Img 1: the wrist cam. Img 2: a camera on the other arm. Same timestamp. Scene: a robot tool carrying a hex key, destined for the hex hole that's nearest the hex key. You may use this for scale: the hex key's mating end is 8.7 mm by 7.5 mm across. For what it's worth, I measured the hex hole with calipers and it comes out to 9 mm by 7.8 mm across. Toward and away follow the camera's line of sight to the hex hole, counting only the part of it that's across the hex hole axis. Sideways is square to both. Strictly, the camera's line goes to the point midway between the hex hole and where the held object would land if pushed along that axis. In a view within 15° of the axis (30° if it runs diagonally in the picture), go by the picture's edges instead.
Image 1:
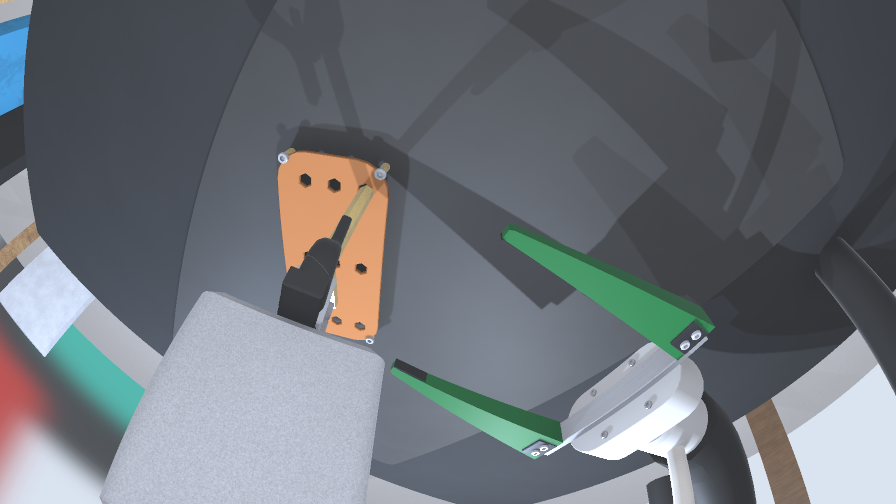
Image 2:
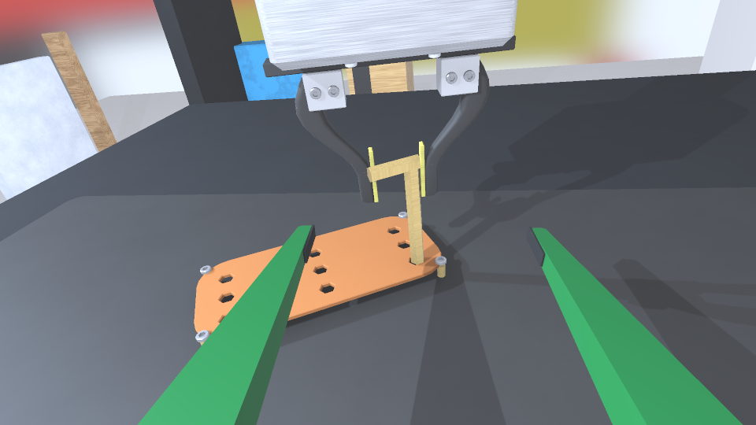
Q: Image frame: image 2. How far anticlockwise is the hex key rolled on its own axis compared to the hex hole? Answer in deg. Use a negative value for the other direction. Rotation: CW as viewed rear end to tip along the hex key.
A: 1
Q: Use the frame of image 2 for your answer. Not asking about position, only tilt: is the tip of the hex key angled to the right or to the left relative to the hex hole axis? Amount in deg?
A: 0°
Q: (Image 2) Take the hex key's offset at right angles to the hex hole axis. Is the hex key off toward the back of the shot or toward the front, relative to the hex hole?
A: Toward the front
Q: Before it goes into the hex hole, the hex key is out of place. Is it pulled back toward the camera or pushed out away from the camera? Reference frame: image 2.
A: Pulled back
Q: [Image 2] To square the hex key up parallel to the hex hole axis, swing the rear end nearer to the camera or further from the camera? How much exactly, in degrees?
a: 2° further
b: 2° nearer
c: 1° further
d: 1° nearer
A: a
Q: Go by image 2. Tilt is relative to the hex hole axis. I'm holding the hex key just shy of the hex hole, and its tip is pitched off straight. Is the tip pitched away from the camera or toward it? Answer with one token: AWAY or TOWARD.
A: AWAY
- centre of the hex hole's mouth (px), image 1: (364, 191)
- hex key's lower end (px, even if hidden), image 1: (367, 191)
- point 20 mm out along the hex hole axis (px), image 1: (352, 207)
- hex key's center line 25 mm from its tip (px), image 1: (354, 213)
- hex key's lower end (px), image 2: (417, 260)
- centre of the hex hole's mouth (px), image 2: (416, 259)
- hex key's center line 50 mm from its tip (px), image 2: (412, 191)
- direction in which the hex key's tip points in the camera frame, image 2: [0.10, 0.83, 0.54]
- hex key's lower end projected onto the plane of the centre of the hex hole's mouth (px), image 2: (417, 261)
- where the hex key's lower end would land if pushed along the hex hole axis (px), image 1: (367, 191)
